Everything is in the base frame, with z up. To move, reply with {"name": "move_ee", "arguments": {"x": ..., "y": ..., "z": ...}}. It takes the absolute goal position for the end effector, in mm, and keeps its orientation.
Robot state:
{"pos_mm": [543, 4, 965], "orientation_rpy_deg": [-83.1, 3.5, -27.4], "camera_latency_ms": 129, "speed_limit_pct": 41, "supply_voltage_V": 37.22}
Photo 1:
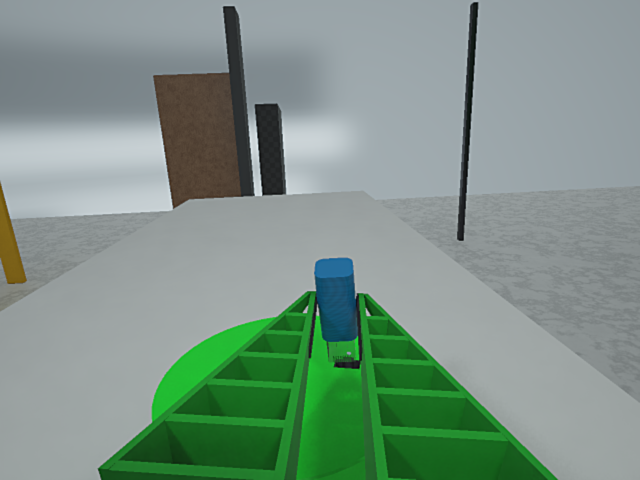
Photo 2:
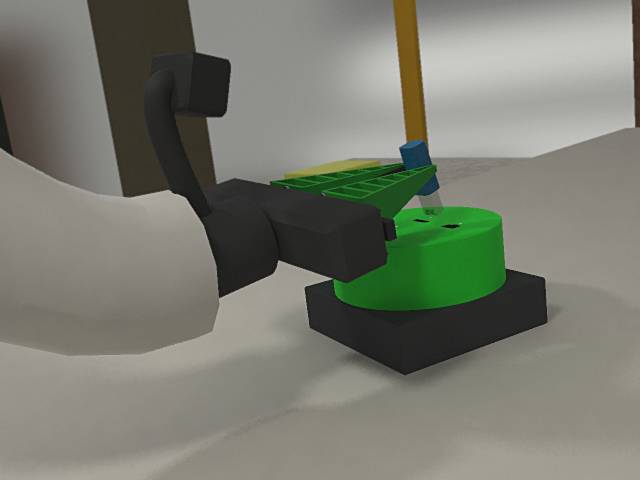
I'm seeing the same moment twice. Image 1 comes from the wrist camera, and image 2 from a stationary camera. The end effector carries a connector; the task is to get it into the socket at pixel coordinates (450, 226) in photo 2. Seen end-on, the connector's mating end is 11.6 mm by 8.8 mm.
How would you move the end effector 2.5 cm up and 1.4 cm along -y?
{"name": "move_ee", "arguments": {"x": 543, "y": -10, "z": 990}}

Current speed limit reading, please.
41%
